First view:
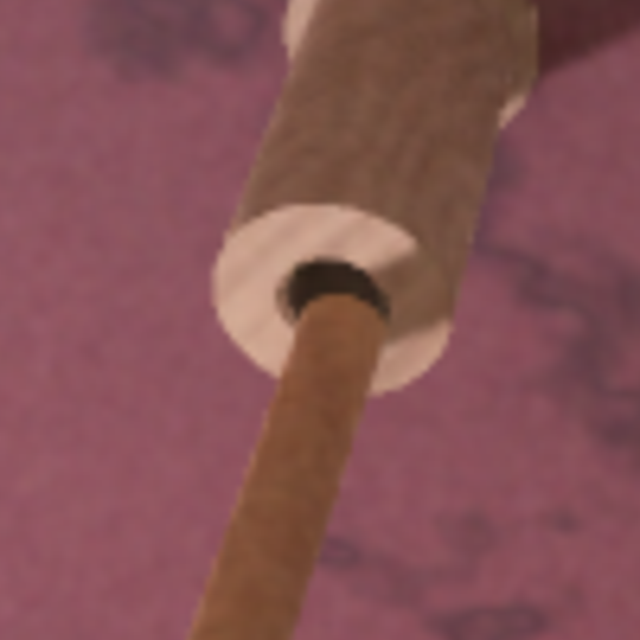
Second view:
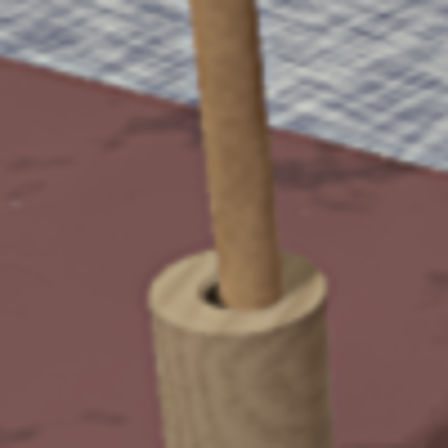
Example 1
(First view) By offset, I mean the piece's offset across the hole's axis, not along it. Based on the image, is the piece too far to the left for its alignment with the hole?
No
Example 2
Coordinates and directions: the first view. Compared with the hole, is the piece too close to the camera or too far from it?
Too far
